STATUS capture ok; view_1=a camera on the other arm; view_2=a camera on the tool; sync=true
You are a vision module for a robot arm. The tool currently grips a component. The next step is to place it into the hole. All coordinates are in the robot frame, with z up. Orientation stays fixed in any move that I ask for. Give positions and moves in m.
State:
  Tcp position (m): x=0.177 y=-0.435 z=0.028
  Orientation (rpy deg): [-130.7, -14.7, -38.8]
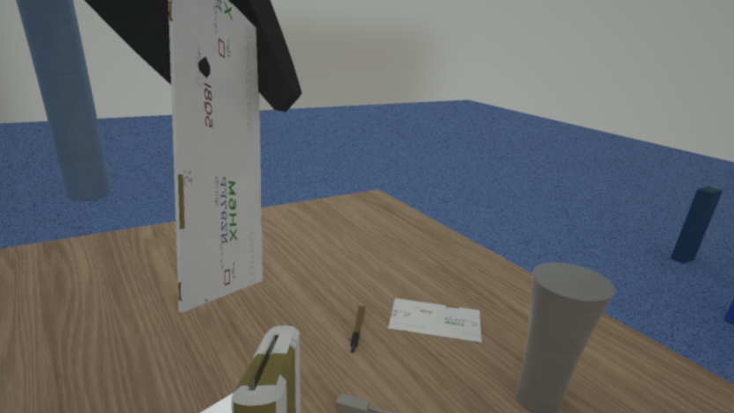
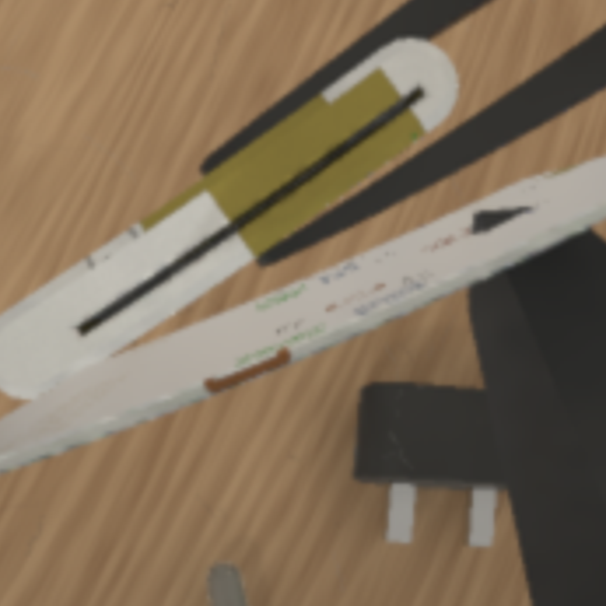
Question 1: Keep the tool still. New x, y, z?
x=0.177 y=-0.435 z=0.028
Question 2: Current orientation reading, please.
[-130.7, -14.7, -38.8]
